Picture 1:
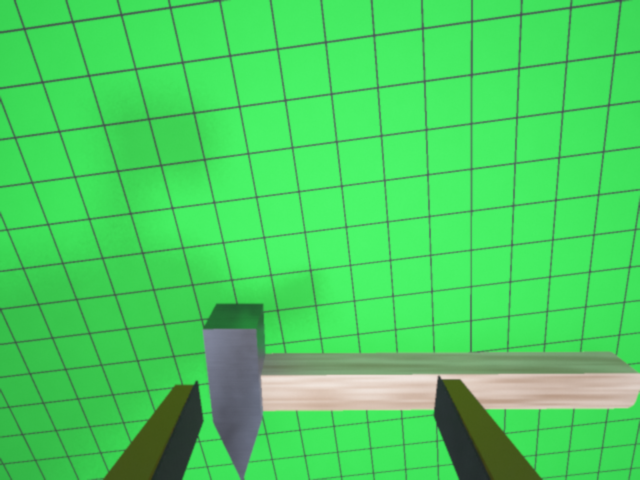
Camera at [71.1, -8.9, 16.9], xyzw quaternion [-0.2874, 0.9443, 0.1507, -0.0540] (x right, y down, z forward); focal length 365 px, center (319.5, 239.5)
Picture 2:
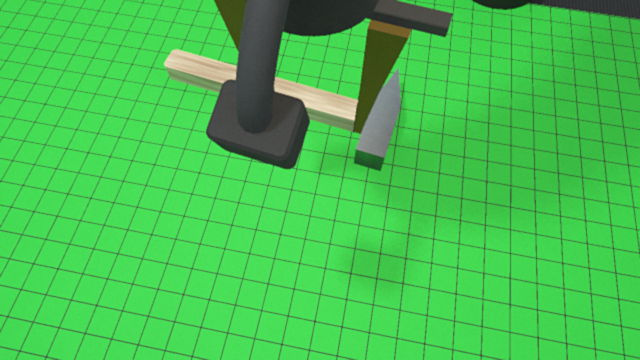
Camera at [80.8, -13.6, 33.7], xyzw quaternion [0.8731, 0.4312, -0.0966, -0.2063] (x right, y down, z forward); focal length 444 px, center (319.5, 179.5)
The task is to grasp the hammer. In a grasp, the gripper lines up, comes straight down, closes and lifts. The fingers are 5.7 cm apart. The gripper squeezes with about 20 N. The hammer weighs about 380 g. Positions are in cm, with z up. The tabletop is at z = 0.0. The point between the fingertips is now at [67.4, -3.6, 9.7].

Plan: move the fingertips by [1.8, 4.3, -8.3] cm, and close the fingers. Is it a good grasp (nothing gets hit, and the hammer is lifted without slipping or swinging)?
Yes.

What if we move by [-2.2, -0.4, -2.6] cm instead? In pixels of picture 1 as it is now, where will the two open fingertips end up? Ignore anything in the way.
[290, 363] and [469, 360]

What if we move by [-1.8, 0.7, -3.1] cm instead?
[265, 369] and [433, 366]

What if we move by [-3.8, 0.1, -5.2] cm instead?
[323, 350] and [465, 347]

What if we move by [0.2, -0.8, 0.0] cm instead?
[209, 375] and [449, 370]
